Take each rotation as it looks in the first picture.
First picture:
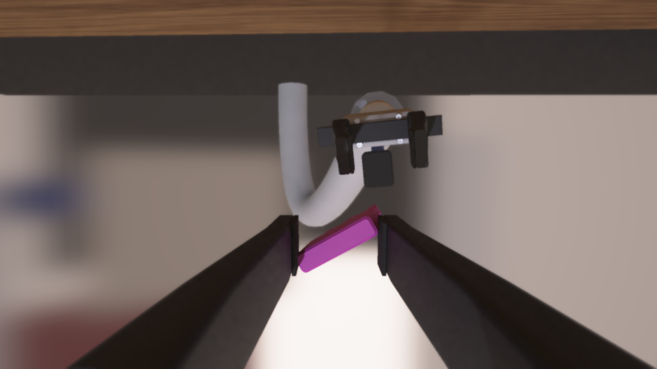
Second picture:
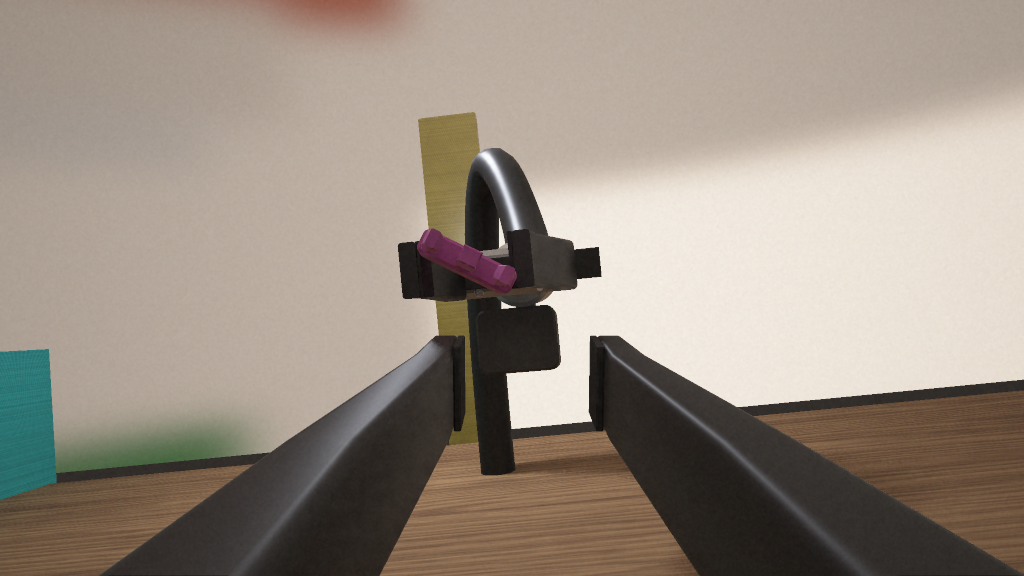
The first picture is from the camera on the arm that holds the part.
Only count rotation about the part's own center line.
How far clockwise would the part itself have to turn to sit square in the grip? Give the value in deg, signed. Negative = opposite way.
+31
